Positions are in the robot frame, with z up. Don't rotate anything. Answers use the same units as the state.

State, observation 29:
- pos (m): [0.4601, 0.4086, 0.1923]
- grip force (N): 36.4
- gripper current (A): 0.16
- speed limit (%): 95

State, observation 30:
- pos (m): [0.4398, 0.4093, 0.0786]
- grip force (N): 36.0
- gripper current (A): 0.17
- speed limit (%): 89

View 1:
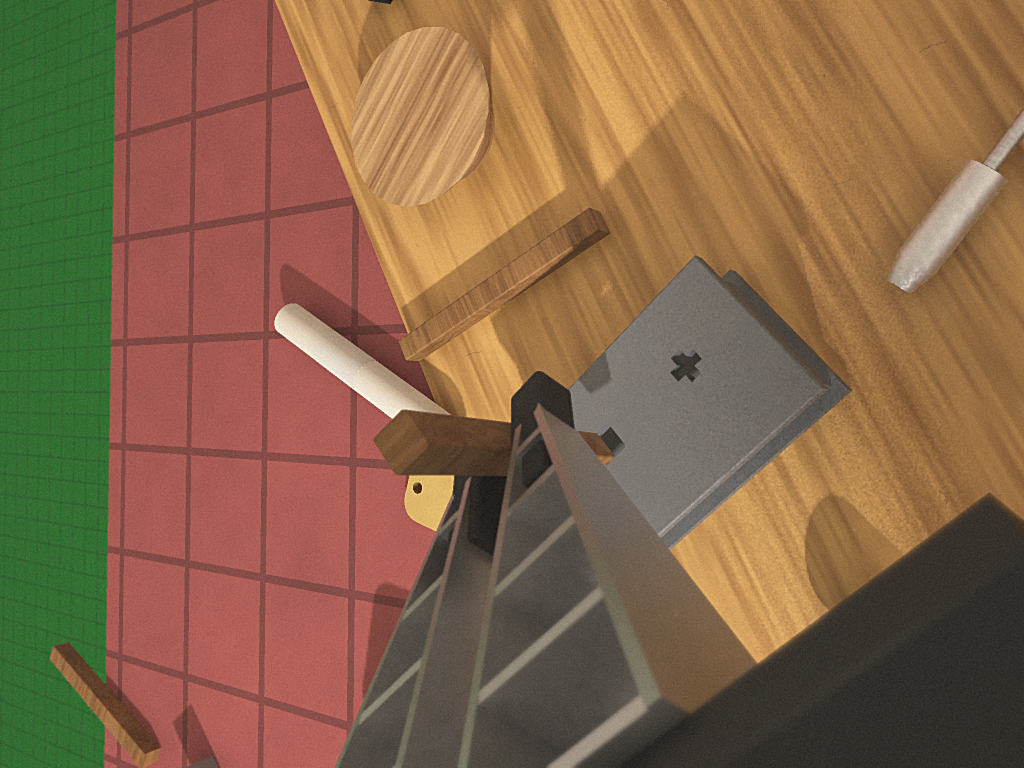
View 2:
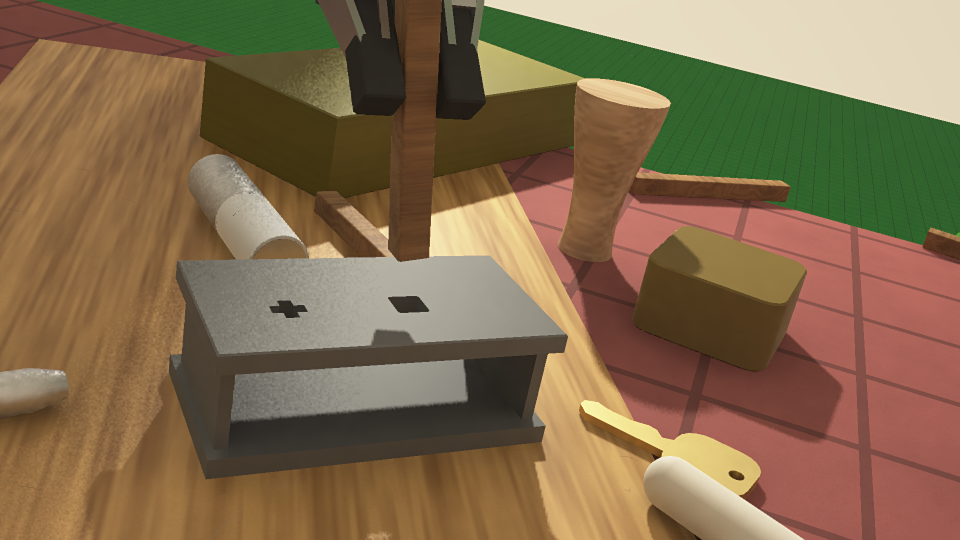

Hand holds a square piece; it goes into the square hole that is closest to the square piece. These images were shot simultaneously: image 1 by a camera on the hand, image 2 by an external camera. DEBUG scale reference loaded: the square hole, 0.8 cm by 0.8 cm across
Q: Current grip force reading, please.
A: 36.0 N
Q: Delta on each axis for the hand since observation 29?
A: [-0.0203, 0.0007, -0.1137]
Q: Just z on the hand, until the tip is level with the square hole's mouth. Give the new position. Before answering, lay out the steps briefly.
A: Now at [0.4398, 0.4093, 0.0786]
Move by [0.0000, 0.0000, -0.0118]
x: 0.4398 + 0.0000 = 0.4398
y: 0.4093 + 0.0000 = 0.4093
z: 0.0786 - 0.0118 = 0.0668
=> [0.4398, 0.4093, 0.0668]
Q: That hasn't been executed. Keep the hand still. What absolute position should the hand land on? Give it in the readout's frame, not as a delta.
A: [0.4398, 0.4093, 0.0786]
